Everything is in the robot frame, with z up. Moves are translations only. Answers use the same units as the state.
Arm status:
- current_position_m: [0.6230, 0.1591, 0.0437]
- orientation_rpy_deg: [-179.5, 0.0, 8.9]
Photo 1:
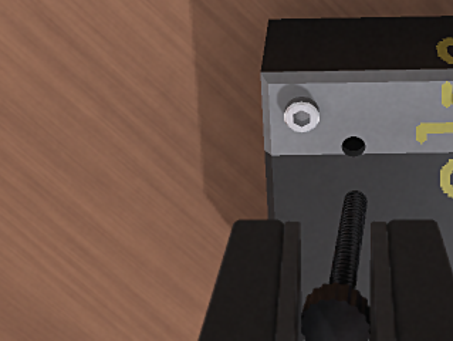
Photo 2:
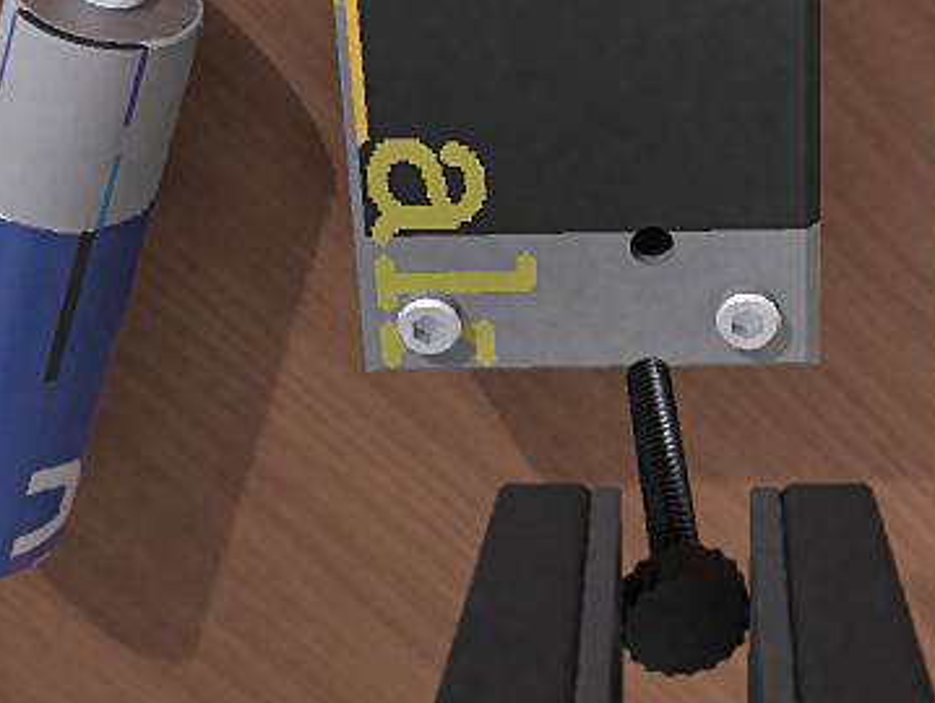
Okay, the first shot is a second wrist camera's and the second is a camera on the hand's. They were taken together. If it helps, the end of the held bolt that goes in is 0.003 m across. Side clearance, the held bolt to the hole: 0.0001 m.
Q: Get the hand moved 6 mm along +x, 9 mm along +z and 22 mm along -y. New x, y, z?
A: [0.6290, 0.1371, 0.0527]
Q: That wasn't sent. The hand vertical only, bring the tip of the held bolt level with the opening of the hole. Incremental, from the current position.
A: [0.0000, 0.0000, -0.0119]
